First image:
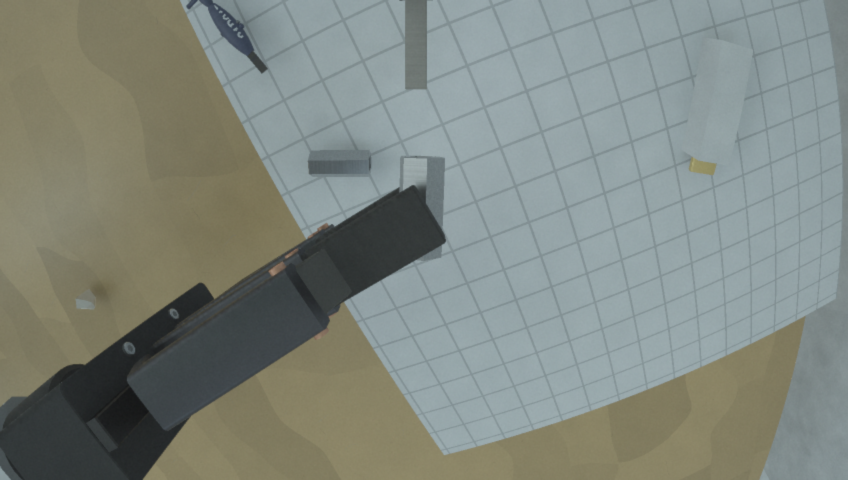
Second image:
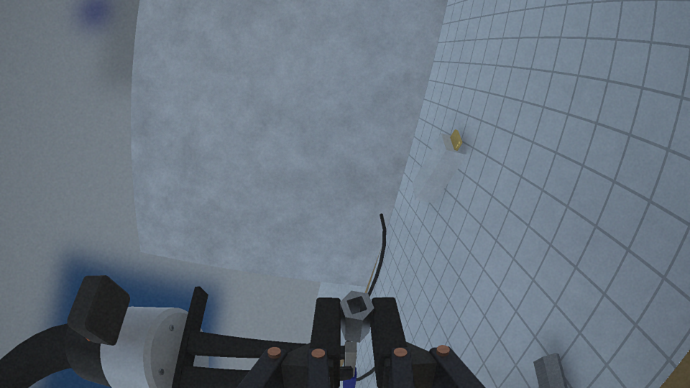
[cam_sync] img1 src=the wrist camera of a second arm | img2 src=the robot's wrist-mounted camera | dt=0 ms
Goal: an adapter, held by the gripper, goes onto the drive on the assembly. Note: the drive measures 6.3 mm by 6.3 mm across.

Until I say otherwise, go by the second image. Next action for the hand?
Turn the adapter 19 degrees clockwise, as seen from its rear end. Shift the adapter 1.4 mm left and 2.0 mm to the near side. Then guide it straight on.

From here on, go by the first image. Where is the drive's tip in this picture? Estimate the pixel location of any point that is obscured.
(415, 88)

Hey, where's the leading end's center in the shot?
(422, 156)

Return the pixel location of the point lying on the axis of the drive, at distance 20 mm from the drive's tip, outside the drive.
(416, 155)

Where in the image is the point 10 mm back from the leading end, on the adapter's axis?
(421, 189)

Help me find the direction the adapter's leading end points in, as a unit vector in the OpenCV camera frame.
[0.03, -0.98, -0.21]

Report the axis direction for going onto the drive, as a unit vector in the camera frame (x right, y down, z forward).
[0.00, -0.98, -0.21]

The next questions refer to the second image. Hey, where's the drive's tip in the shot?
(351, 346)

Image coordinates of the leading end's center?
(354, 330)

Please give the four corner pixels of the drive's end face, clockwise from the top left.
(345, 341), (356, 341), (357, 352), (345, 352)

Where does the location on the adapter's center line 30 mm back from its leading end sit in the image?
(356, 305)

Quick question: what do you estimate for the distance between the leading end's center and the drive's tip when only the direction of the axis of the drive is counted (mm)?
20.3 mm

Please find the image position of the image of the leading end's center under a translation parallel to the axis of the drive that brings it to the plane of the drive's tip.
(353, 343)

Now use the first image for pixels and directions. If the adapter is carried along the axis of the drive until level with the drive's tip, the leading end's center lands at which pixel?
(422, 89)

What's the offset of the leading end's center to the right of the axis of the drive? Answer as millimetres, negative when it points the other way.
1.9

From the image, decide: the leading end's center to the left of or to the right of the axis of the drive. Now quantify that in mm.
right, 1.9 mm
